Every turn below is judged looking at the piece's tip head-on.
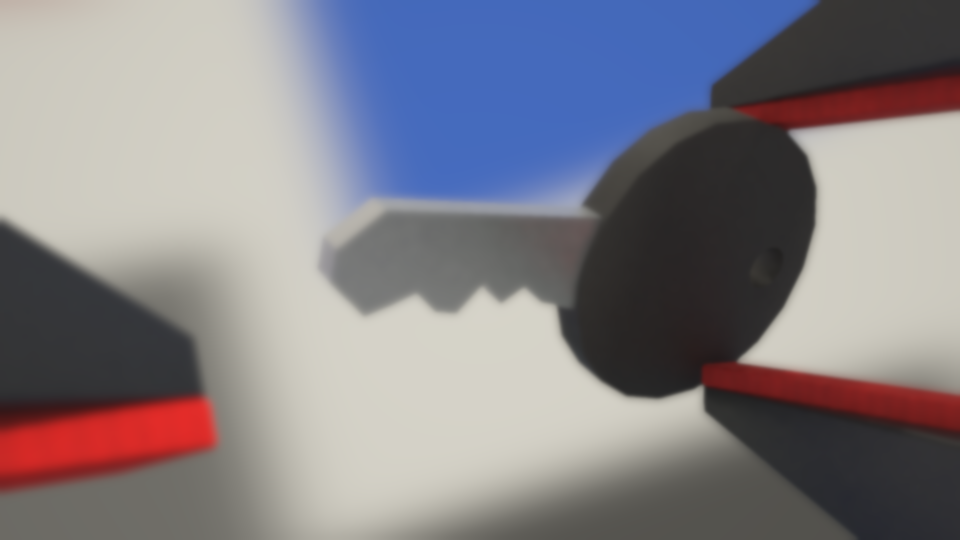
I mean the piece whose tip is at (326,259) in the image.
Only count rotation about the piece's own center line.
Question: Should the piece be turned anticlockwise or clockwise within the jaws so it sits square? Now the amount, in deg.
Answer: anticlockwise, 23°
